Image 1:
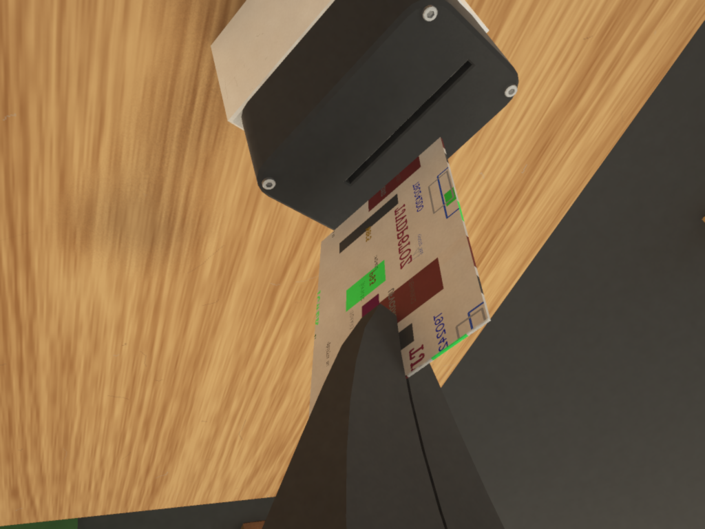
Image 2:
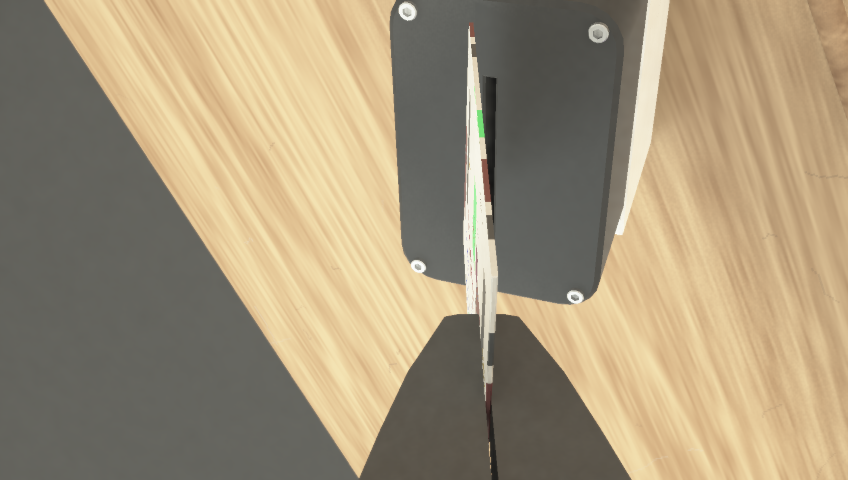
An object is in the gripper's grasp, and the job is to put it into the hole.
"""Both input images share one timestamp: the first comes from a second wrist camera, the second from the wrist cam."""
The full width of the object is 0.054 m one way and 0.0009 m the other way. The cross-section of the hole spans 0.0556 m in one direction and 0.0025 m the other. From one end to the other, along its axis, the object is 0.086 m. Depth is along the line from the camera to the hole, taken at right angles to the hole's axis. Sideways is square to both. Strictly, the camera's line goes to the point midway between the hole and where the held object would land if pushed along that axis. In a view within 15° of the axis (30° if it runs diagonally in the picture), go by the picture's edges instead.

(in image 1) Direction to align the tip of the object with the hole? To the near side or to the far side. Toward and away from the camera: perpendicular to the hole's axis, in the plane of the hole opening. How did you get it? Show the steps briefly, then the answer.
Image 1: tip at [378, 192], hole at [406, 126]
Image 2: tip at [467, 137], hole at [488, 181]
Let g be the gap along the axis, d the offset away from image 1's camera, and s the offset to the right in image 1
s ≈ -17.2 mm
In image 1 it looks 14.1 mm out along the axis: 0.65 g + 0.76 d + 0.05 s = 14.1
In image 2 it looks -8.8 mm across the axis (right is positive): -1.0 d - 0.01 s = -8.8
Solving: g = 12.5 mm, d = 9.0 mm
=> near side

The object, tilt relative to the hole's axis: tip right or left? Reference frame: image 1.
right

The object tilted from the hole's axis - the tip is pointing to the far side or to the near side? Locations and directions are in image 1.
far side

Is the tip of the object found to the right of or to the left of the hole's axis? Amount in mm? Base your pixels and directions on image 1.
17.2 mm left

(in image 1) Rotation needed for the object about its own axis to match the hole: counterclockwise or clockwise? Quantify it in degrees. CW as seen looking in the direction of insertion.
1° counterclockwise

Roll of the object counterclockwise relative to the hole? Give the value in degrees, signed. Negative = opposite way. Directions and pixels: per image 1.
-1
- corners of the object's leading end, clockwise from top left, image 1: [323, 239], [436, 139], [438, 141], [325, 240]
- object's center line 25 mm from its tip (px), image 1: [381, 234]
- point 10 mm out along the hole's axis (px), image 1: [415, 145]
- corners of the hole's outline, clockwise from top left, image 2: [485, 77], [495, 79], [492, 271], [483, 269]
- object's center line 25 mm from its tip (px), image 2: [472, 197]
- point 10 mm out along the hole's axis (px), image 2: [477, 203]
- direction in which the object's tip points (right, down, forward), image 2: [0.00, -0.58, 0.81]
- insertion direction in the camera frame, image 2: [0.33, -0.57, 0.75]
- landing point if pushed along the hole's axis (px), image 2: [483, 110]
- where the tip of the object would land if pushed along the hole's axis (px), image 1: [368, 168]
